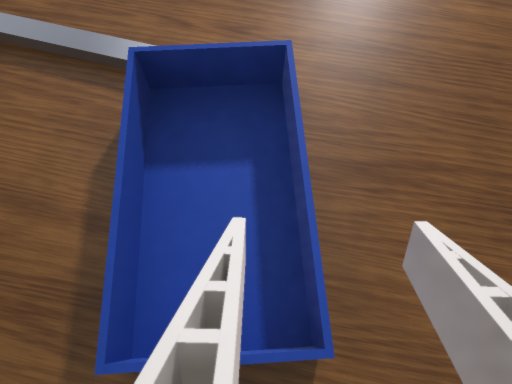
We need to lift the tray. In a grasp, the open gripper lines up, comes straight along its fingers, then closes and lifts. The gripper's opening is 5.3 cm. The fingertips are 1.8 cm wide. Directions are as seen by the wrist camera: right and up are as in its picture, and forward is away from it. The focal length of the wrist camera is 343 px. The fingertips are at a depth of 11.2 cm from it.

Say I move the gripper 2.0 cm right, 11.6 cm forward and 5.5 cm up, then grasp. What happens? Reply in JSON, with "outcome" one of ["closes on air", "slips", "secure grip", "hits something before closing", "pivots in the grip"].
{"outcome": "secure grip"}

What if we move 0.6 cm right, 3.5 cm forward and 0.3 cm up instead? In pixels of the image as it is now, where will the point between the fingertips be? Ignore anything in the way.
(323, 222)

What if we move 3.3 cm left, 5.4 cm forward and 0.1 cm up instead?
(235, 224)
